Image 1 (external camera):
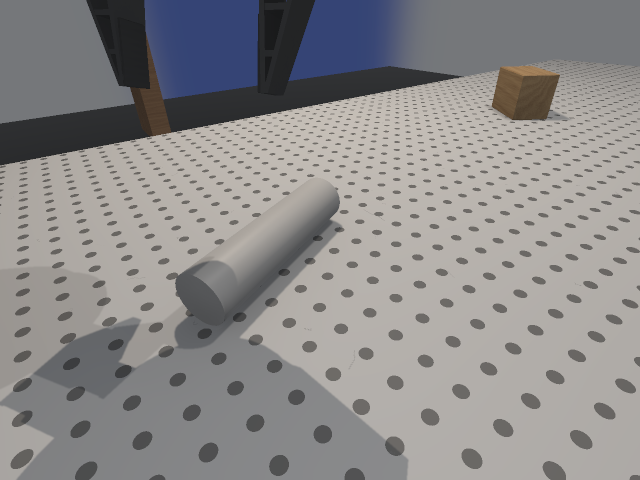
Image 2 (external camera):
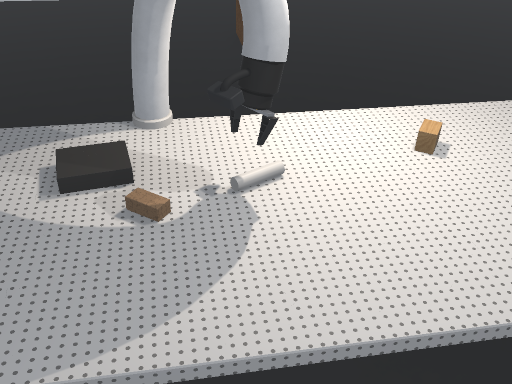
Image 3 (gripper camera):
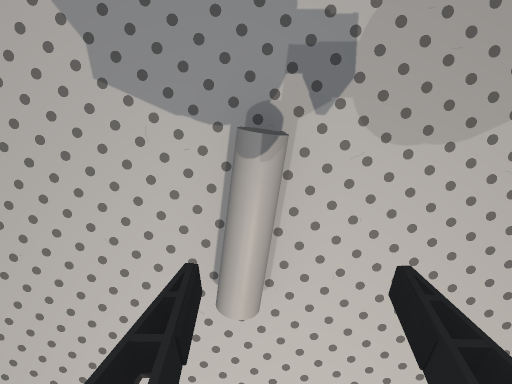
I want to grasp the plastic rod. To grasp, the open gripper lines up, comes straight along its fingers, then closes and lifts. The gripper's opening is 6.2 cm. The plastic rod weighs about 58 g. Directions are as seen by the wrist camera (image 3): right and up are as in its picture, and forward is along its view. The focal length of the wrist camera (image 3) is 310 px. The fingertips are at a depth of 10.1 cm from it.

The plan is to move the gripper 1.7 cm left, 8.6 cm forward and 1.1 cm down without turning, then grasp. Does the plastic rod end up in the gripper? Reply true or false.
true
